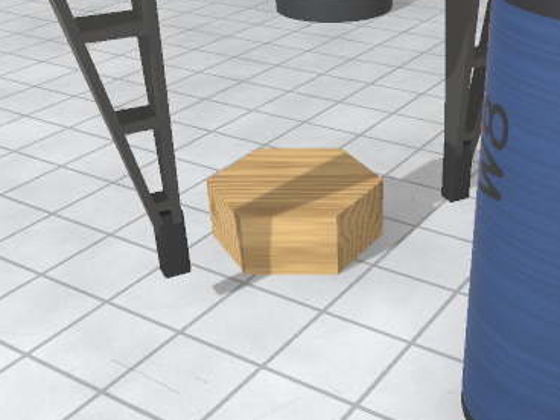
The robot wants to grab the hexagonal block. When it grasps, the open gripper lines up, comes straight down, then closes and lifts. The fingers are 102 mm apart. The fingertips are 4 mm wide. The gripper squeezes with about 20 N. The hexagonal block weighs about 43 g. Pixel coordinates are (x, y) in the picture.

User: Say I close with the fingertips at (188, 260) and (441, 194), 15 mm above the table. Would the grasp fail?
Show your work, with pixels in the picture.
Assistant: Way in: clear.
The fingers overlap it by 9 mm from their tips.
They meet a corner or a slope.
That's too steep for friction to hold.
Answer: Yes
